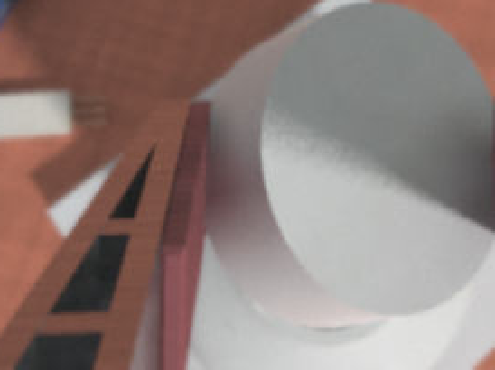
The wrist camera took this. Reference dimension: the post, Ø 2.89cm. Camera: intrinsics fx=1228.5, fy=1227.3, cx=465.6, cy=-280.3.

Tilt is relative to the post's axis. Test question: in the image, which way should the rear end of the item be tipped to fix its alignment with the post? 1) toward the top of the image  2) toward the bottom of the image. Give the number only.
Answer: 2
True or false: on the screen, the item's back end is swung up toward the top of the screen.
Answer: True
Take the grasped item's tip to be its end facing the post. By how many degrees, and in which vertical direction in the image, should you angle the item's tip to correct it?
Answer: 7° up
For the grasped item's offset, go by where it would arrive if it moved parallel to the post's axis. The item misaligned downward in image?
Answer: No
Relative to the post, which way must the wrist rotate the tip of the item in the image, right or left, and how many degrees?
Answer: Right, 31 degrees
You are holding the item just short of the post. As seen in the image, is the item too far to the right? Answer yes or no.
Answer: No
